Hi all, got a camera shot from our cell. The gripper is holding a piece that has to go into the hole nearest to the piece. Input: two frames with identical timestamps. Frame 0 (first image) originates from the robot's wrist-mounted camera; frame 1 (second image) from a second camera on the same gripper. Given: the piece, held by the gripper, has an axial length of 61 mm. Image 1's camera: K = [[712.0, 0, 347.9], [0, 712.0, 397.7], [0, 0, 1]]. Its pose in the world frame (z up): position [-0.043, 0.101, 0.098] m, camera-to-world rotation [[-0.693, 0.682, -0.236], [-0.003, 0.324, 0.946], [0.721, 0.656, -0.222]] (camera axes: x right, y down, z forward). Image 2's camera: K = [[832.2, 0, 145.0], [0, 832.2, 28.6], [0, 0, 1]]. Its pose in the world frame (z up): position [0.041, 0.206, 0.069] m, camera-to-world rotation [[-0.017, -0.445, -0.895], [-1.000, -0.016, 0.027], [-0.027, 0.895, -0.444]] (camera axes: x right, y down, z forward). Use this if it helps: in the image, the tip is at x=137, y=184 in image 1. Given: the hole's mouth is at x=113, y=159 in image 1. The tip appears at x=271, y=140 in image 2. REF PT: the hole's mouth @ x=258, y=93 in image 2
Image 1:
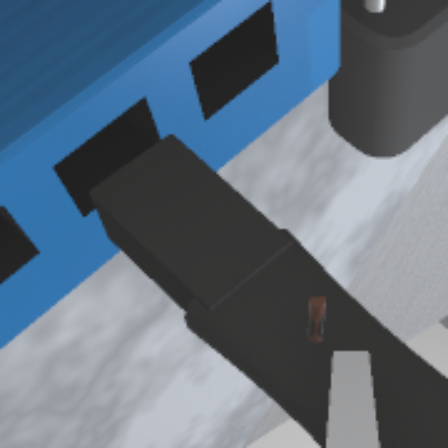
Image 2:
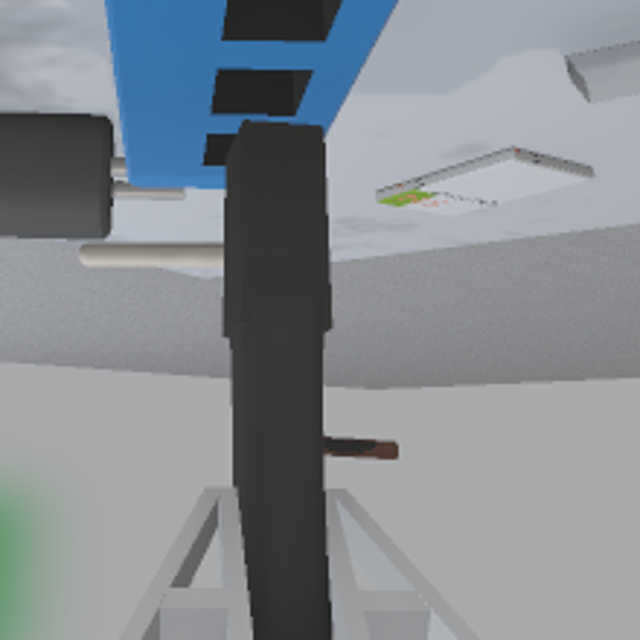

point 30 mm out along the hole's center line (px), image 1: x=248, y=280
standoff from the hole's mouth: 7 mm

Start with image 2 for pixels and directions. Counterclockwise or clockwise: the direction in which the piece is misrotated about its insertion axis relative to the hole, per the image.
clockwise
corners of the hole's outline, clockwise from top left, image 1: x=52, y=167, x=145, y=95, x=166, y=152, x=83, y=218

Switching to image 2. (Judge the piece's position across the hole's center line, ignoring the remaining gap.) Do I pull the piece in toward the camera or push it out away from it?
Push it out away from the camera, 1 mm.

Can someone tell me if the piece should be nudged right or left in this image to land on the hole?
It should be nudged left.

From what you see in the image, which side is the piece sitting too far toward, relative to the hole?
The right
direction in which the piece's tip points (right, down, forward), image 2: [0.06, -0.89, 0.45]
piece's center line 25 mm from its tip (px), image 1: x=253, y=292

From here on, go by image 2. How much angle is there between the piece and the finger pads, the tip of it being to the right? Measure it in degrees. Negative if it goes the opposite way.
+3
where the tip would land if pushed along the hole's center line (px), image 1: x=105, y=156
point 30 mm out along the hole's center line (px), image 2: x=266, y=315

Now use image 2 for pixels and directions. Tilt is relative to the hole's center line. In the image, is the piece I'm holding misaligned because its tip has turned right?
Yes
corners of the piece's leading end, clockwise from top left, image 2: x=243, y=119, x=321, y=125, x=297, y=159, x=227, y=154
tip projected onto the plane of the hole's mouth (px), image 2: x=269, y=91
